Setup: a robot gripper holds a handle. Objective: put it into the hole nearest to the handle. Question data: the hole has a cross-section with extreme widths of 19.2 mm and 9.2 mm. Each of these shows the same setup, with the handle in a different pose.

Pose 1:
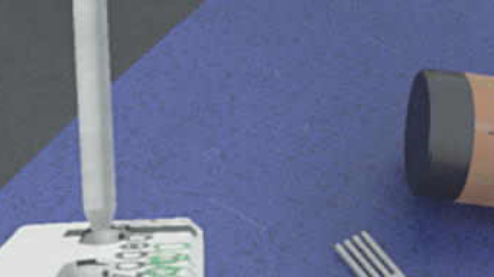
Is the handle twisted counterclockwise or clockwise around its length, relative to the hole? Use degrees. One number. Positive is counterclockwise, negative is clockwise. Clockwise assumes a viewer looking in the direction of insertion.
0

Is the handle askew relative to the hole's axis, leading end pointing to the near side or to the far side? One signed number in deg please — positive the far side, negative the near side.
-8

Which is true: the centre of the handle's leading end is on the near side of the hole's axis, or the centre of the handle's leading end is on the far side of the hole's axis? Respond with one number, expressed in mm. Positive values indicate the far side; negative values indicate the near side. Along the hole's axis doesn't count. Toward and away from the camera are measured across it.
-4.1

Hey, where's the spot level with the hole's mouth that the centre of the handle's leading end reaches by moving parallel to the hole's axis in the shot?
[102, 238]

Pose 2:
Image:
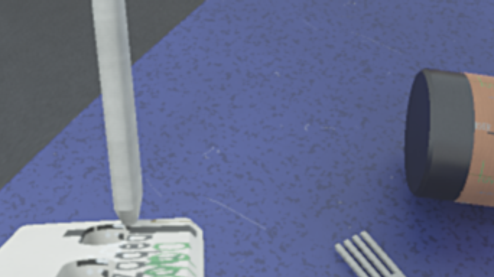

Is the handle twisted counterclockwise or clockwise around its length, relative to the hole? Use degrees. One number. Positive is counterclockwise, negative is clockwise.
-1

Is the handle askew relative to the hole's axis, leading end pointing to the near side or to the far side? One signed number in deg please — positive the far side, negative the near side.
6

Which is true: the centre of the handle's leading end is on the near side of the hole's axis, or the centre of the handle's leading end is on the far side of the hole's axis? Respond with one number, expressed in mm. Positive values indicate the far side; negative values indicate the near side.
4.6

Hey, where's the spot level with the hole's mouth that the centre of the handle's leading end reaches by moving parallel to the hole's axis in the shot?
[131, 227]

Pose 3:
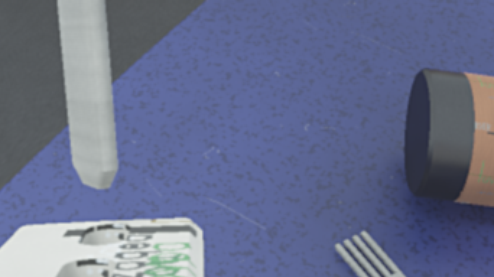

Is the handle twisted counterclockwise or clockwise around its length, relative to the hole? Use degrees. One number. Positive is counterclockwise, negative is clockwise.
32

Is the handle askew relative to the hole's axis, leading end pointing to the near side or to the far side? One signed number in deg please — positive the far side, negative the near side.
4

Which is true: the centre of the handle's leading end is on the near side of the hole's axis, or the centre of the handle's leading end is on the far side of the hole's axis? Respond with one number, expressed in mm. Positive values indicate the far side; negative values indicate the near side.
6.7

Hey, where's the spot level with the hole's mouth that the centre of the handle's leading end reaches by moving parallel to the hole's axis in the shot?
[99, 227]

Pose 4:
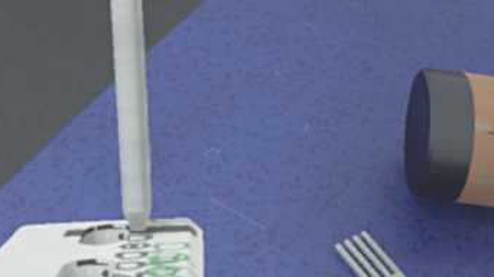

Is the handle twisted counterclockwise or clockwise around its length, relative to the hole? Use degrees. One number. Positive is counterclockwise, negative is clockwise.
0

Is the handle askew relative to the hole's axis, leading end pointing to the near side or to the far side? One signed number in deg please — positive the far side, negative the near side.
-2

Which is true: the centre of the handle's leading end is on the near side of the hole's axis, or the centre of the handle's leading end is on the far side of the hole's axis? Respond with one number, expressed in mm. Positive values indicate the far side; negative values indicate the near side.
-0.8

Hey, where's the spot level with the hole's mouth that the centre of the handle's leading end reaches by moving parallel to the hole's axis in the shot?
[139, 232]

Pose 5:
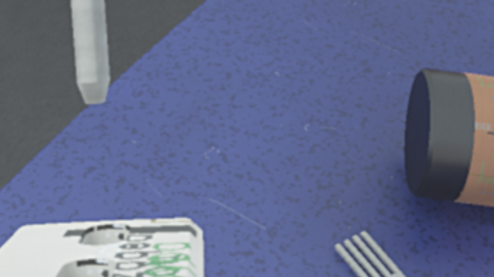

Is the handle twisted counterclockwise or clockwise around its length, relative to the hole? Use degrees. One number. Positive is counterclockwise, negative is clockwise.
0

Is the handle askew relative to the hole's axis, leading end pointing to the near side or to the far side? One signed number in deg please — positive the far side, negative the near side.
0

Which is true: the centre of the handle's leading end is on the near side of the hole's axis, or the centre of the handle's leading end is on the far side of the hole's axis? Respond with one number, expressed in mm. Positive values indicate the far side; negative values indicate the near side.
0.0

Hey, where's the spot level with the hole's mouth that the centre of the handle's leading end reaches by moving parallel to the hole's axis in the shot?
[105, 233]
